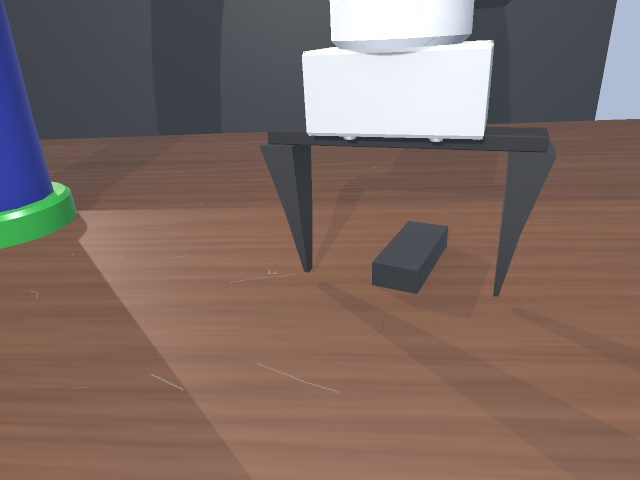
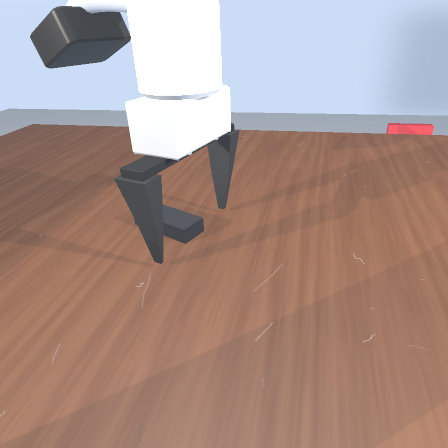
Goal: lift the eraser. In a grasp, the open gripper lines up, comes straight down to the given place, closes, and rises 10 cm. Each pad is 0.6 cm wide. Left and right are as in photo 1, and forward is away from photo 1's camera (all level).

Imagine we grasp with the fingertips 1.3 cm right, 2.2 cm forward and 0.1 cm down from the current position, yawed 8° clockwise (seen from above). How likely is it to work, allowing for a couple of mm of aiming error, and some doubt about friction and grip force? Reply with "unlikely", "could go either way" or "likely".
likely
